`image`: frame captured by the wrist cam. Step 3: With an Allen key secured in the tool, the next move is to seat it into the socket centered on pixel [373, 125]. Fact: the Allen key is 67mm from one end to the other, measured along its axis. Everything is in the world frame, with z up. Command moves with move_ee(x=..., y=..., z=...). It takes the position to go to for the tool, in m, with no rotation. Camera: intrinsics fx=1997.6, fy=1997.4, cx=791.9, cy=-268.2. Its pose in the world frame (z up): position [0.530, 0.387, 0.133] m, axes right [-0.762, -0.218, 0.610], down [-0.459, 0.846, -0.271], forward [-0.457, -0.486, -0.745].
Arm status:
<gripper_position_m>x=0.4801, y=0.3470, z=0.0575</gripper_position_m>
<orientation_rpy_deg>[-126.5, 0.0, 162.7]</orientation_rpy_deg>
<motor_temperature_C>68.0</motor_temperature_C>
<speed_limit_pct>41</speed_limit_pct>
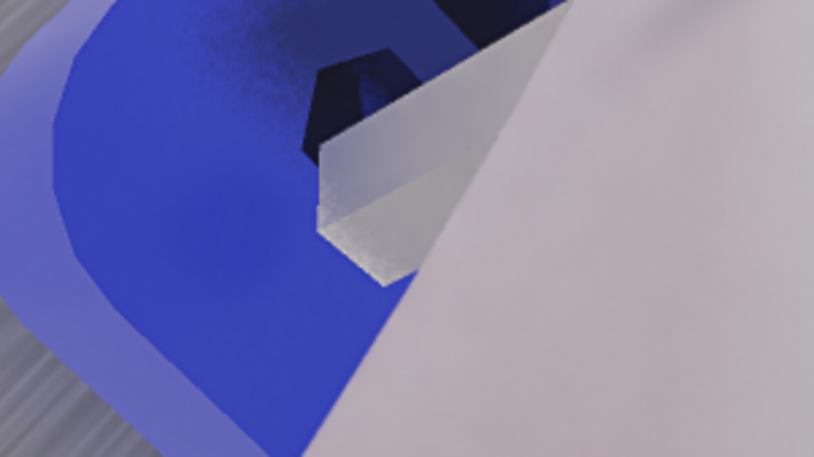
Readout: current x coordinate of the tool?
0.4801

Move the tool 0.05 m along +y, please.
move_ee(x=0.4801, y=0.3970, z=0.0575)

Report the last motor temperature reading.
68.0 C
